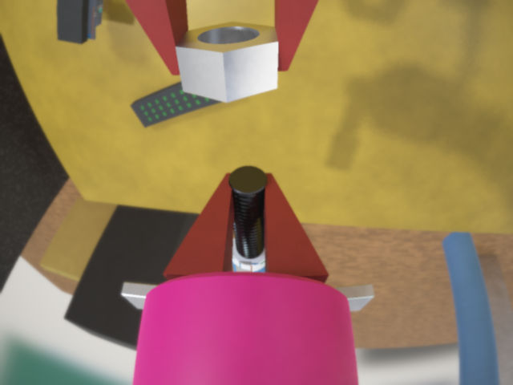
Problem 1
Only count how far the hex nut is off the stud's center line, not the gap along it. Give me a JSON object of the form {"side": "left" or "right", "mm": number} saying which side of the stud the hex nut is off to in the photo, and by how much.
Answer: {"side": "left", "mm": 4.9}
